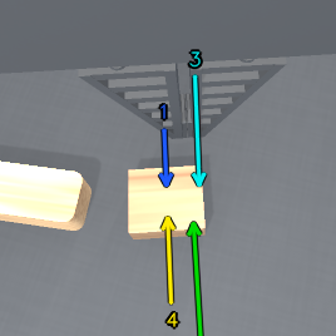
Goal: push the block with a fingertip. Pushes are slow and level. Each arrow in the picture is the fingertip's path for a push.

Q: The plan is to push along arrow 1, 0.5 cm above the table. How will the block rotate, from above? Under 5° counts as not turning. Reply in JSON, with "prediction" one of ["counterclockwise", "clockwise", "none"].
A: {"prediction": "none"}

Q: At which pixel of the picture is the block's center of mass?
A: [167, 202]

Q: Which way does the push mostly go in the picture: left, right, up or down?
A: down
